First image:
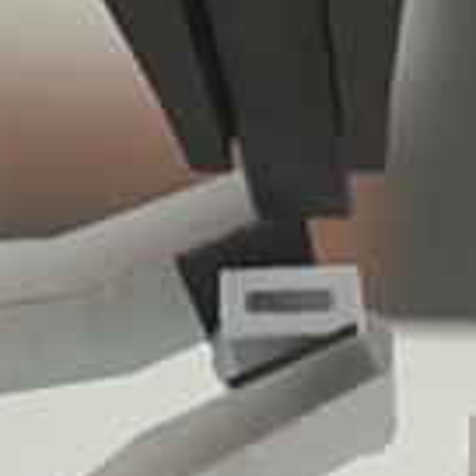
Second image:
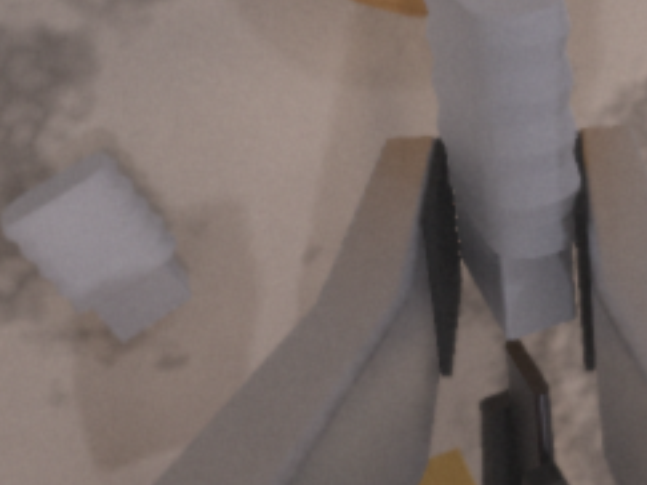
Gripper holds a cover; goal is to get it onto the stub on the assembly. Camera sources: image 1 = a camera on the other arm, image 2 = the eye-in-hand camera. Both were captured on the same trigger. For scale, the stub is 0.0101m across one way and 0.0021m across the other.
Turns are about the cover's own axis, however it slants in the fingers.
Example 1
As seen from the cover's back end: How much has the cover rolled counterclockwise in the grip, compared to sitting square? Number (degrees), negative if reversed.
22
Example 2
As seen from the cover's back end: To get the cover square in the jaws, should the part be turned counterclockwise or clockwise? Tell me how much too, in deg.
22° clockwise
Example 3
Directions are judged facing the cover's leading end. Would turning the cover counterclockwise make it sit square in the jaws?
yes
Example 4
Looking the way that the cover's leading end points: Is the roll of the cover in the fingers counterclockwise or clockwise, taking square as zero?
counterclockwise
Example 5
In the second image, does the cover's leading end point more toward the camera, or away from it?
away
